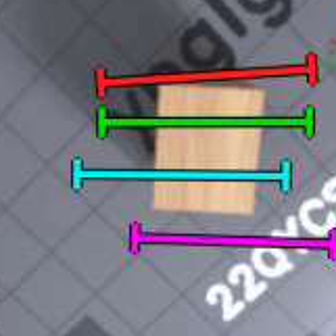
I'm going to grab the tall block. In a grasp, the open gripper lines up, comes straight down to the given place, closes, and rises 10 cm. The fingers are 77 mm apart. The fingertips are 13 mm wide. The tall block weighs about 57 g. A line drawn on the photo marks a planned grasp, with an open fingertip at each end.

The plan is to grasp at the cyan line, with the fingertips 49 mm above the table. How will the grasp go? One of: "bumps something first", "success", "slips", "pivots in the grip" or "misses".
success
